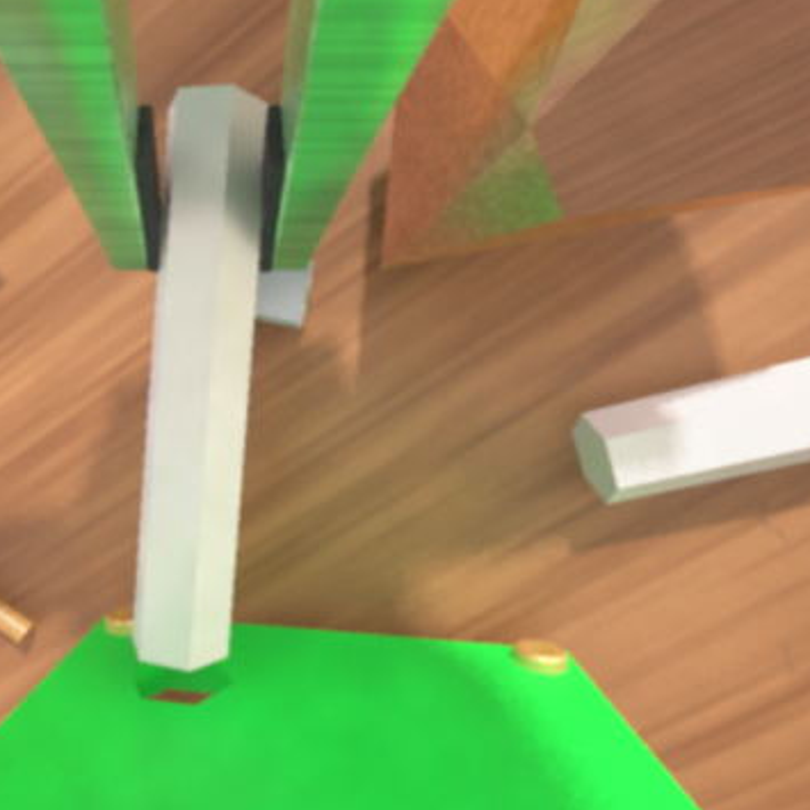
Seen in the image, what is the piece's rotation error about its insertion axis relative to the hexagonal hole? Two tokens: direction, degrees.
clockwise 5

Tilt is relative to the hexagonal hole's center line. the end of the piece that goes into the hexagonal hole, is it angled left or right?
left

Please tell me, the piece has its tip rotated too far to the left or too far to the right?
Too far to the left.
